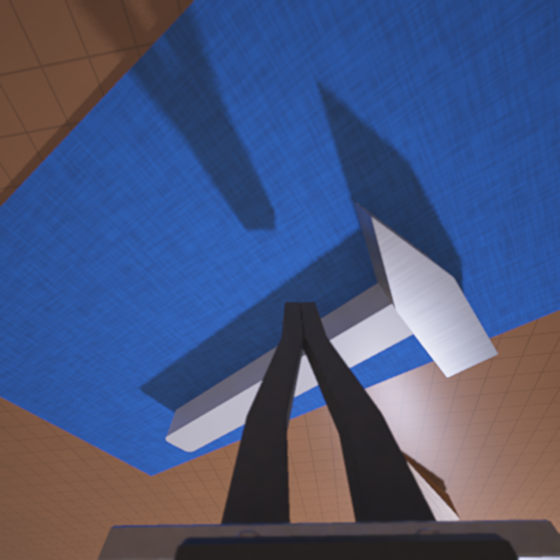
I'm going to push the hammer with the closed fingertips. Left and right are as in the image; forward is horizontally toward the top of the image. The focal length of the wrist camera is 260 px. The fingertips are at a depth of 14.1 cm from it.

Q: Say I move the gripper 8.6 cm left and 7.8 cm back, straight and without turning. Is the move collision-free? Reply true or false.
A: true
